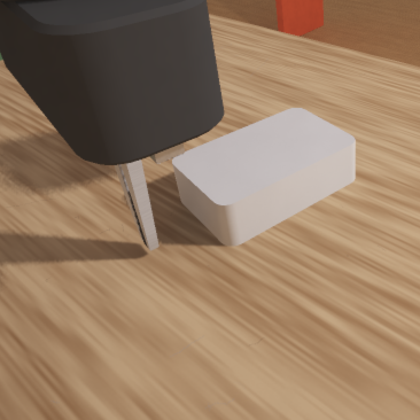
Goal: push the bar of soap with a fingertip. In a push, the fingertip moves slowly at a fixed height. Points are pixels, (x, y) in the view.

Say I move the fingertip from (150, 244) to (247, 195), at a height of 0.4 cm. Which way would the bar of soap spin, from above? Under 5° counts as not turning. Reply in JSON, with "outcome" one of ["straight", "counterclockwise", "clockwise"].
{"outcome": "straight"}
